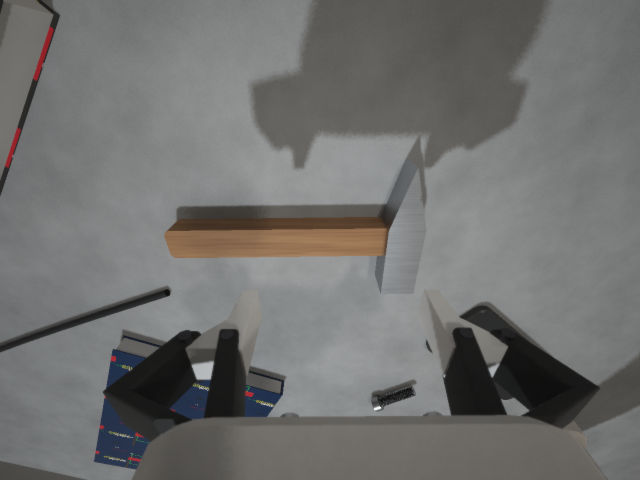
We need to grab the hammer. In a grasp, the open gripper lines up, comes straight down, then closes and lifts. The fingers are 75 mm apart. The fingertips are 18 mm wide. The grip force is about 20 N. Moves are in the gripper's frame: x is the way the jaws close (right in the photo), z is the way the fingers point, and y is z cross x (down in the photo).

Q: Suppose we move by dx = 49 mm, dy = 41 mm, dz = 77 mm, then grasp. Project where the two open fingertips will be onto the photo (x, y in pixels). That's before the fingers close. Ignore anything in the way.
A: (345, 274) and (440, 274)

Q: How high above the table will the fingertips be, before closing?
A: 9 mm

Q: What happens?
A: It's held firmly, and lifts cleanly.
